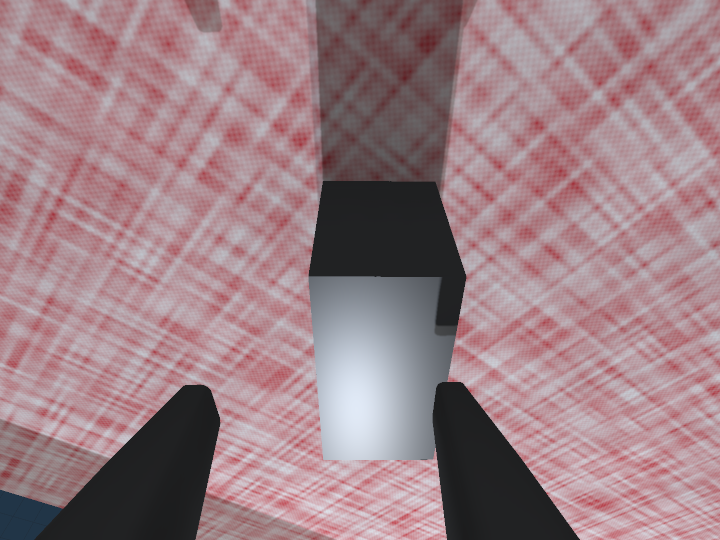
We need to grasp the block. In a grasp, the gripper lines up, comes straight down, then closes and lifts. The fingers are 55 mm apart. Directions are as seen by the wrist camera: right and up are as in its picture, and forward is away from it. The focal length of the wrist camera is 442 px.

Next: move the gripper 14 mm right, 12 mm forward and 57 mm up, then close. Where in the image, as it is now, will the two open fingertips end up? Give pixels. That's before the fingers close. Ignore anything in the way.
(281, 187) and (478, 184)

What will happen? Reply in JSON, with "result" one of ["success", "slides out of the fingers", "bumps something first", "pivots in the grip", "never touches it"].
{"result": "success"}

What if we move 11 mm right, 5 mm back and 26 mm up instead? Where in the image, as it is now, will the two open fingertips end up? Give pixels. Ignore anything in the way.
(254, 302) and (482, 299)
